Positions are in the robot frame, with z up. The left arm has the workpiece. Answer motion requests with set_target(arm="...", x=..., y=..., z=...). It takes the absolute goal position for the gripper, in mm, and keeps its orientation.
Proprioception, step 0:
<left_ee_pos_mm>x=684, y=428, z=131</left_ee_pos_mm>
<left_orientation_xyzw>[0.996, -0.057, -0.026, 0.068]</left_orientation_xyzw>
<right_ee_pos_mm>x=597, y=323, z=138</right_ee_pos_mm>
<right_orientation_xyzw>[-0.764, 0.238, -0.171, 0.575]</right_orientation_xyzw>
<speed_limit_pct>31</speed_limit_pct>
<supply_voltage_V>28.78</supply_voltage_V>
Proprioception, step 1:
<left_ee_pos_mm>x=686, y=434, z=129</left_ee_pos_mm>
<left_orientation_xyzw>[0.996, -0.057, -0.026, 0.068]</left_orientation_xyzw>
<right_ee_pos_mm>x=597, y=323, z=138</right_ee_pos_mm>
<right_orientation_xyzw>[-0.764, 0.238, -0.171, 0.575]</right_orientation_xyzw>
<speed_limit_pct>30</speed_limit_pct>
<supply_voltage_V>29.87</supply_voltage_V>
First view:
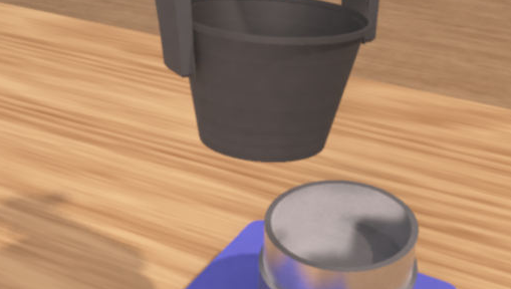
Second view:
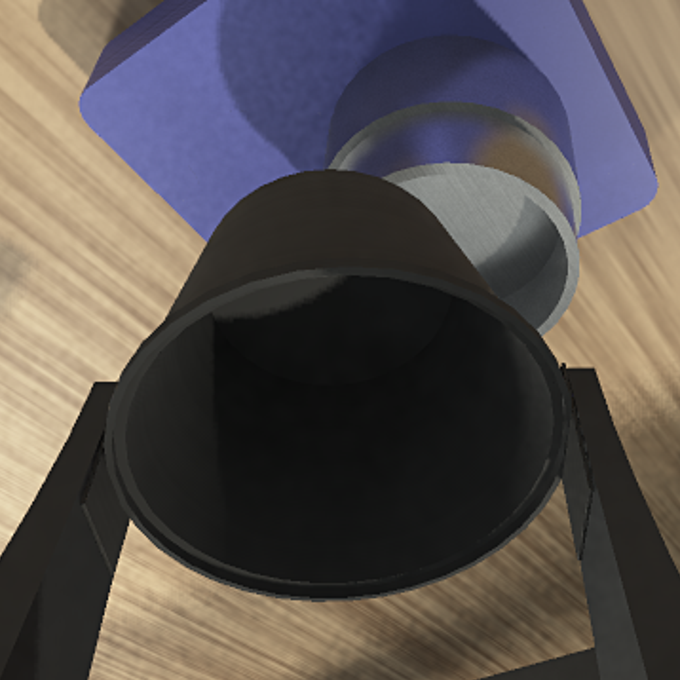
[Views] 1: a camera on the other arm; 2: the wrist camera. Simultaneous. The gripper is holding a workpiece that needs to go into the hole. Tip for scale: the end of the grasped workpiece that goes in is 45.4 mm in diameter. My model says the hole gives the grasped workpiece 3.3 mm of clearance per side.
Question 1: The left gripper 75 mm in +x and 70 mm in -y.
set_target(arm="left", x=761, y=364, z=129)
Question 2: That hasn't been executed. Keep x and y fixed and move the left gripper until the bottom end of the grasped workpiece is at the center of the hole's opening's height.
set_target(arm="left", x=686, y=434, z=99)
